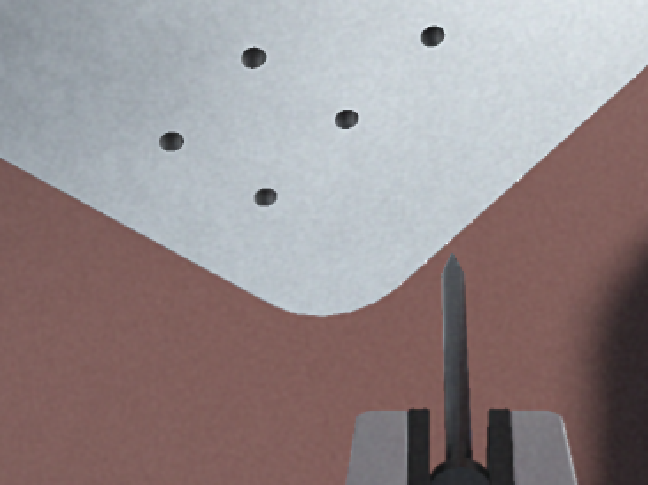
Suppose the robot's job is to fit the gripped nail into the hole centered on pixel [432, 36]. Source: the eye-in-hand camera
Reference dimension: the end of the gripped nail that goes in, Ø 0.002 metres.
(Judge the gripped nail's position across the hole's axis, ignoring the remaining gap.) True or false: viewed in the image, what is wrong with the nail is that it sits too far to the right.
False
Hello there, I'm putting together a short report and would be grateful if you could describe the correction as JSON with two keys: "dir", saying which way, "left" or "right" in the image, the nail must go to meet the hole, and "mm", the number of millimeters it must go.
{"dir": "right", "mm": 5.2}
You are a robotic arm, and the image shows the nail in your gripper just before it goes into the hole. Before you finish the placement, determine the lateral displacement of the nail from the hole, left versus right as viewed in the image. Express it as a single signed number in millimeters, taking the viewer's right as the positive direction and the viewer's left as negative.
-5.2 mm
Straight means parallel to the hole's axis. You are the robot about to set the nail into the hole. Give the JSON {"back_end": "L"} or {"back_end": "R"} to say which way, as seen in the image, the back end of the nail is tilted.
{"back_end": "L"}
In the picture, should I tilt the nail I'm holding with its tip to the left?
Yes
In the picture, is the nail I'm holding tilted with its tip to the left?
No
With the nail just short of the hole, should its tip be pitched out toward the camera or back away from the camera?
Out toward the camera
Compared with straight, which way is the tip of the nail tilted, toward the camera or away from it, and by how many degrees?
Away from the camera, 9°
